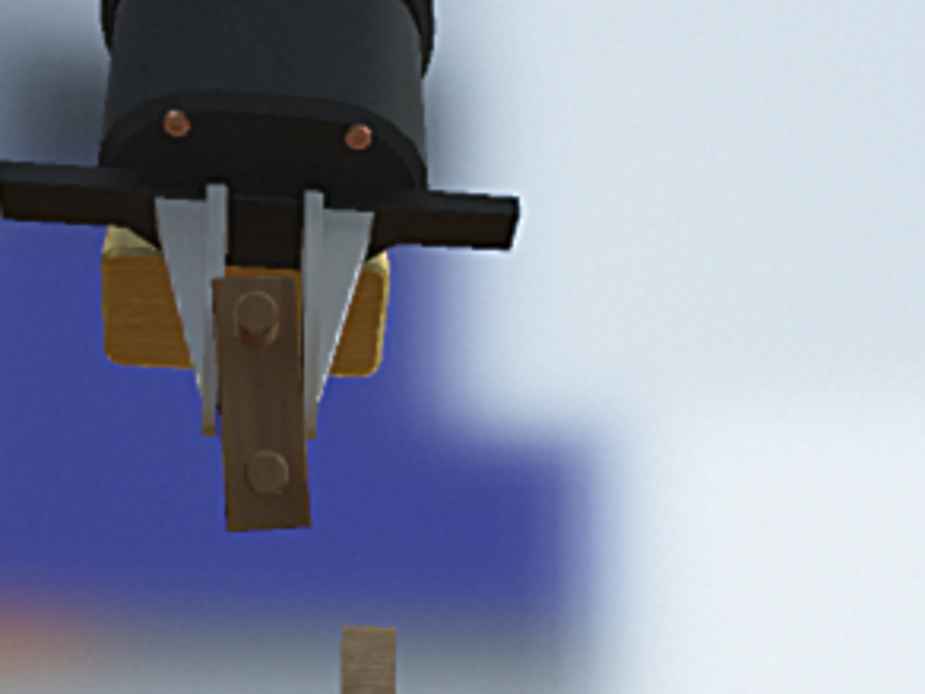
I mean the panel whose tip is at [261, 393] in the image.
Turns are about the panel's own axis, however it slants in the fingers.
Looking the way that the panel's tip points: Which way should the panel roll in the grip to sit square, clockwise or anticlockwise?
Anticlockwise
